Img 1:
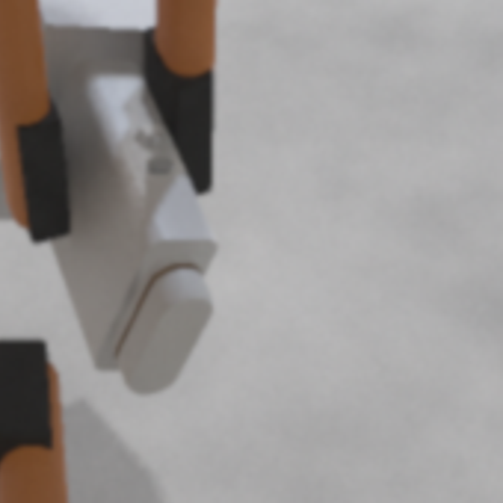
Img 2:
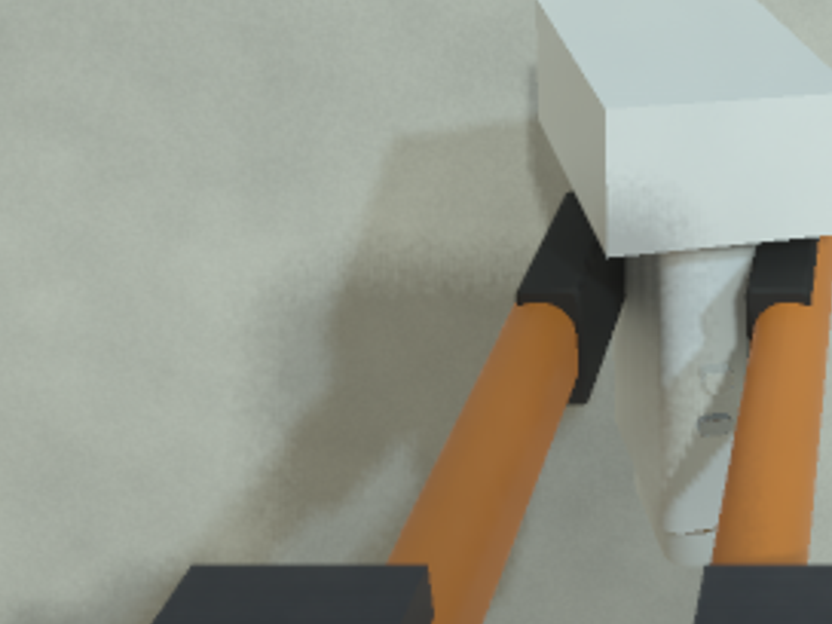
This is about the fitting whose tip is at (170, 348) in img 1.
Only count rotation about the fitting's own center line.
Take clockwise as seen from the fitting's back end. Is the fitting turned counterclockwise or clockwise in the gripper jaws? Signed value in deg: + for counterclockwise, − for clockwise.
+21
